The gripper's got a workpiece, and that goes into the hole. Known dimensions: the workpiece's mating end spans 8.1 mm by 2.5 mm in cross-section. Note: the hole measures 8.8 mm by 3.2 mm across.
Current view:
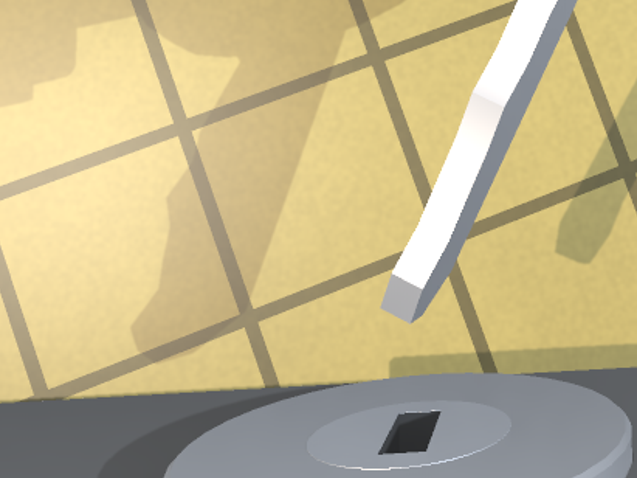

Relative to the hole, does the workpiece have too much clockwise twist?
Yes.
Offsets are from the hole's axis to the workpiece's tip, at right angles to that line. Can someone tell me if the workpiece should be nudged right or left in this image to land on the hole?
It should be nudged right.
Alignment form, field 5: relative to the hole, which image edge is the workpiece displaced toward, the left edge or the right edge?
Left edge
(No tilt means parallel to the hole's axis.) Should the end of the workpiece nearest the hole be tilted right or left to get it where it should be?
right
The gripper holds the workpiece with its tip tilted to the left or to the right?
The tip is tilted to the left.
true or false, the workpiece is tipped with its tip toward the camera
false
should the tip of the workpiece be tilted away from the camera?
no
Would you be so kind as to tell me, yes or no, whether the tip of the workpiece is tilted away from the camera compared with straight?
Yes
